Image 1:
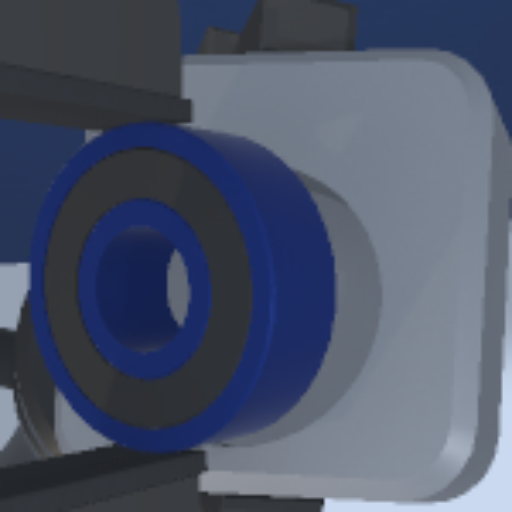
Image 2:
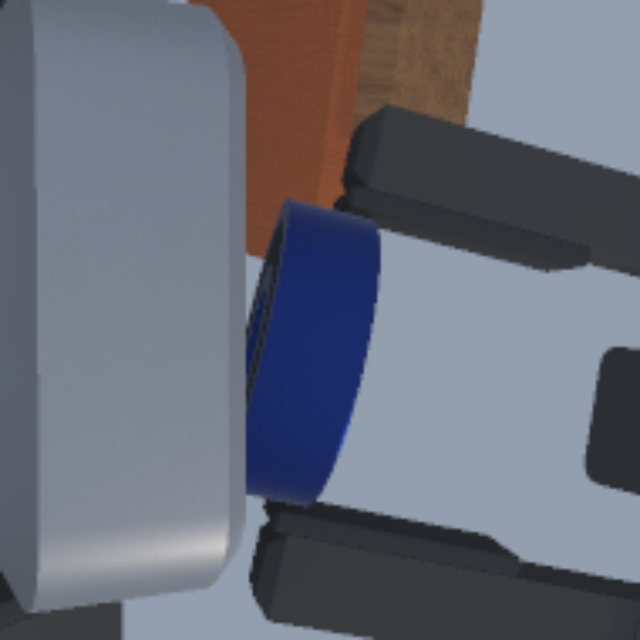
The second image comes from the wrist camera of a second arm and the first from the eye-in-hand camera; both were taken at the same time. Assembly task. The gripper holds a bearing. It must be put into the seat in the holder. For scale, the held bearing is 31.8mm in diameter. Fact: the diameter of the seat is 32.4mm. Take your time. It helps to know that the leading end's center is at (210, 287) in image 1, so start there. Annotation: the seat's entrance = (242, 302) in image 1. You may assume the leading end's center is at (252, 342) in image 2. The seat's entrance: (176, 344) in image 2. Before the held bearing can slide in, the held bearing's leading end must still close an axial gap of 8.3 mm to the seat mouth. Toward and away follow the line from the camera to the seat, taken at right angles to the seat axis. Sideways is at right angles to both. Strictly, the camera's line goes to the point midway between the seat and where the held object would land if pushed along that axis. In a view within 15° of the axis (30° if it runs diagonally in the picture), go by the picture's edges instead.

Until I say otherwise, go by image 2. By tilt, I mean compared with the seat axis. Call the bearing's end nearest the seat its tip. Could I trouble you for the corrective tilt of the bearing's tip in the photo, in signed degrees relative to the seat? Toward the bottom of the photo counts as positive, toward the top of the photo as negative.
+14°

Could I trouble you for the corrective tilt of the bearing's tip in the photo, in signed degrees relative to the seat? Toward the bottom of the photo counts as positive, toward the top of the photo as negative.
+14°

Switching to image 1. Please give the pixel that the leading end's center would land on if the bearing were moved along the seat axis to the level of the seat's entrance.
(242, 302)

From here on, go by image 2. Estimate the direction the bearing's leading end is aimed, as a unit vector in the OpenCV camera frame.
[-0.95, -0.23, -0.21]

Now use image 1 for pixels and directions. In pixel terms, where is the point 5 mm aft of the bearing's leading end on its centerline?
(175, 288)

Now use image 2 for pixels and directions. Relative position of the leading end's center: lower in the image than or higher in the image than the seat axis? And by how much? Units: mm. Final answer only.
0.0 mm

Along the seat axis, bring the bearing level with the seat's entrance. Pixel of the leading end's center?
(176, 344)

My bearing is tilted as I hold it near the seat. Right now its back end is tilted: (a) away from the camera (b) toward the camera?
b

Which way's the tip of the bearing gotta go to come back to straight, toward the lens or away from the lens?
Toward

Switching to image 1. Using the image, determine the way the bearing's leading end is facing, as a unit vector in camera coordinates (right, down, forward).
[0.46, -0.07, 0.89]

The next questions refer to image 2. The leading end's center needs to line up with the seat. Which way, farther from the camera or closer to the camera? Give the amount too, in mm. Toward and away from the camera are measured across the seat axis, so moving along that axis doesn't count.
0.0 mm

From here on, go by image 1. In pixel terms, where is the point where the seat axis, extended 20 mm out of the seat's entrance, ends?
(156, 260)

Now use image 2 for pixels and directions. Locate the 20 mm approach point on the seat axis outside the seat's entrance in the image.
(350, 340)

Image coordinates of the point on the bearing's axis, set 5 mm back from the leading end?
(297, 352)

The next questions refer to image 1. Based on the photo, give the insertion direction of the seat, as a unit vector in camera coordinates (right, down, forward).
[0.18, 0.16, 0.97]

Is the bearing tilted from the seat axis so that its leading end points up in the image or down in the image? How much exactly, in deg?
Up, 19°
